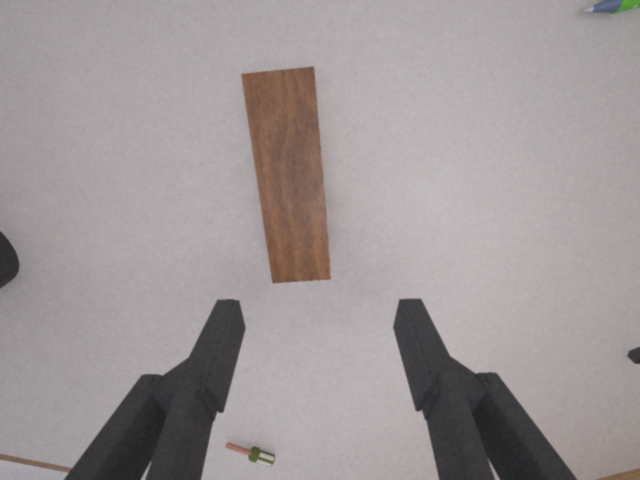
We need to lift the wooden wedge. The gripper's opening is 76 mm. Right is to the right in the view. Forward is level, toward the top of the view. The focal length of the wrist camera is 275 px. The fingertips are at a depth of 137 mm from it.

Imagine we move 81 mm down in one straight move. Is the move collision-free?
No
